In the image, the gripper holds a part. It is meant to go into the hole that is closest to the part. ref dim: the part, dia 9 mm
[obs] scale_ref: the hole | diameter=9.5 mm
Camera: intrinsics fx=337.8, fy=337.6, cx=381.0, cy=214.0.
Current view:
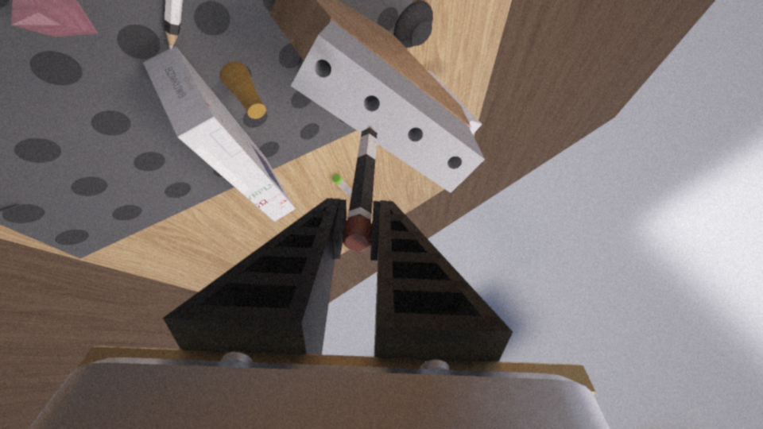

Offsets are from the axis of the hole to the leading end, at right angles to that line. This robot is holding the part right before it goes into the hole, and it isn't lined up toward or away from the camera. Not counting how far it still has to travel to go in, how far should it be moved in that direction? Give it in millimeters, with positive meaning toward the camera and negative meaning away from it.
+2.7 mm
